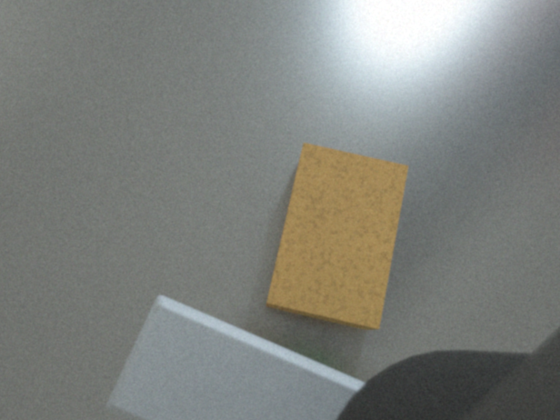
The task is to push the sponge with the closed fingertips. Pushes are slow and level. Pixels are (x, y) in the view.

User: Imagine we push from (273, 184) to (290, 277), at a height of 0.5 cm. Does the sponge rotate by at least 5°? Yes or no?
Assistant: Yes
